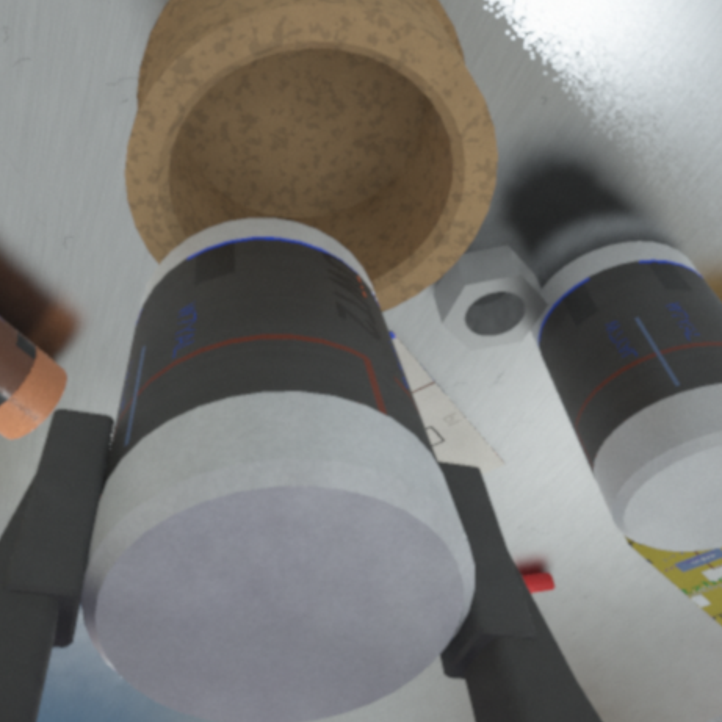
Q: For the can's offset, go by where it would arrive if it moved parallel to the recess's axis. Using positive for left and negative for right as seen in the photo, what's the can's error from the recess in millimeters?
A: +12.1 mm

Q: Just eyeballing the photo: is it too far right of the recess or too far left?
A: It's too far left.

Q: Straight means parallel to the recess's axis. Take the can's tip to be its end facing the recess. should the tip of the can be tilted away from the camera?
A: no

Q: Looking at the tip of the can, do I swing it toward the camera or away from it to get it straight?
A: Toward

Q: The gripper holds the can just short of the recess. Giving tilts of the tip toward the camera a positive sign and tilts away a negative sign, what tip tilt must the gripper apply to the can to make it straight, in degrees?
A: +11°

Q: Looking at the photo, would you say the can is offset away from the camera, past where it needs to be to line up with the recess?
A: Yes

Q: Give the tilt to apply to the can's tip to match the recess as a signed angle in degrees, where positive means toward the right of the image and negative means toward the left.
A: +3°

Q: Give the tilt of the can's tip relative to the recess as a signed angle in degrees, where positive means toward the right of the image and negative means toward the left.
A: -3°

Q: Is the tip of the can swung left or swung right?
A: It's swung left.
